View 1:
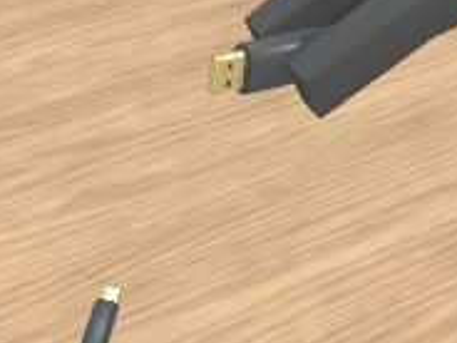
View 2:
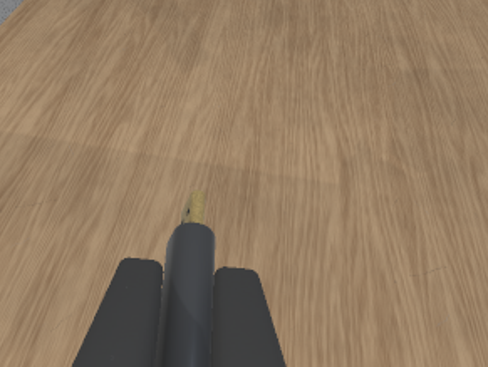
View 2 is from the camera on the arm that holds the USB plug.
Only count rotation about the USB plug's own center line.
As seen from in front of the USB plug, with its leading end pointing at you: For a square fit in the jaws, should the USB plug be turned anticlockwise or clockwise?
Clockwise
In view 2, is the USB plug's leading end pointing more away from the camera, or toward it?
Away
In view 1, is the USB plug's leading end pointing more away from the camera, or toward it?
Toward
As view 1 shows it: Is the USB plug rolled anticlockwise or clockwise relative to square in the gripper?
Anticlockwise
